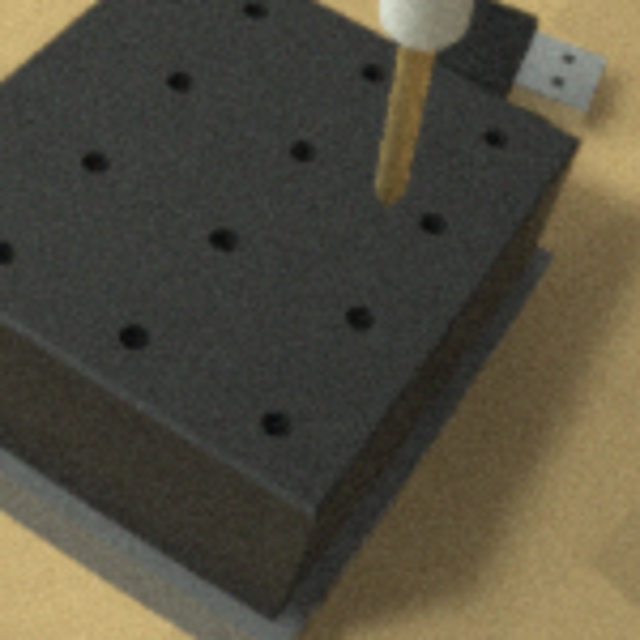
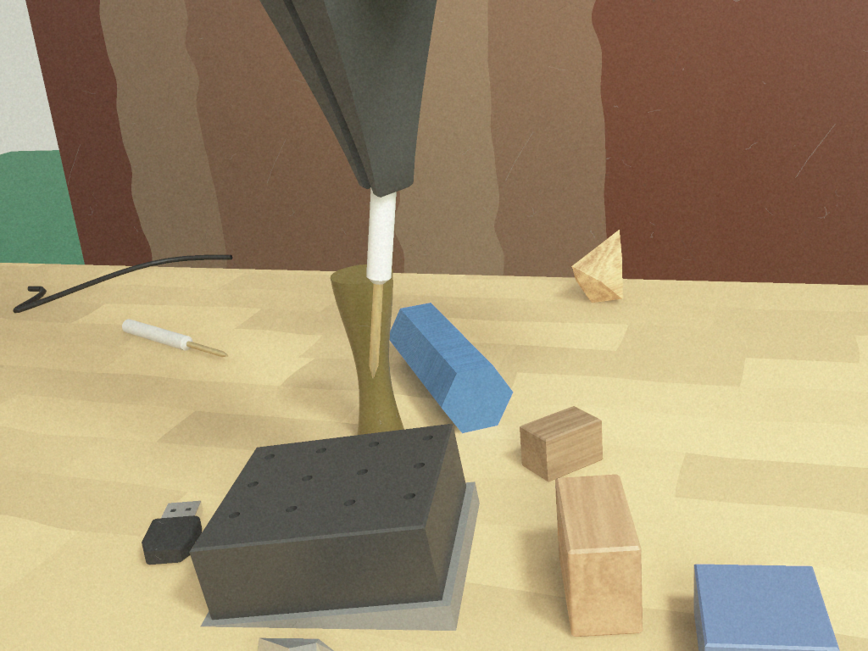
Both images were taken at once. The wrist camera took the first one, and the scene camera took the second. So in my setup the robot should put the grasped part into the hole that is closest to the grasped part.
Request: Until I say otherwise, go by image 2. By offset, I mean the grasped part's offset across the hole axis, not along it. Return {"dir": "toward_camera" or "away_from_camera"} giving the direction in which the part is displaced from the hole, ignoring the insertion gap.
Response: {"dir": "toward_camera"}
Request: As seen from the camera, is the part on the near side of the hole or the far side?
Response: near
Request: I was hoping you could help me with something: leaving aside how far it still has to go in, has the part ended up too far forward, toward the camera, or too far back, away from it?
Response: forward
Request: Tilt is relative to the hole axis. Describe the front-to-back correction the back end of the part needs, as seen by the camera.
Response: Leaning away from the camera
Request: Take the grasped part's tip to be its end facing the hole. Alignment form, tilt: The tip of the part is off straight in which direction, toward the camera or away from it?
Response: The tip is off straight by 4° away from the camera.
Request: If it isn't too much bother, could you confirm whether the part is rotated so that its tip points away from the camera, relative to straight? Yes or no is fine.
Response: Yes
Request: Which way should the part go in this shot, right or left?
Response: It should go left.
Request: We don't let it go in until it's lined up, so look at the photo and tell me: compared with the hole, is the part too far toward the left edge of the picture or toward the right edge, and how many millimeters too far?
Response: Toward the right edge, 4.9 mm
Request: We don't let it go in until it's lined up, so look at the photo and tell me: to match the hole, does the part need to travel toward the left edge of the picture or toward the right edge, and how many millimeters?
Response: Toward the left edge, 4.9 mm
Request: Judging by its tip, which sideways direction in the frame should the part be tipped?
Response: Right
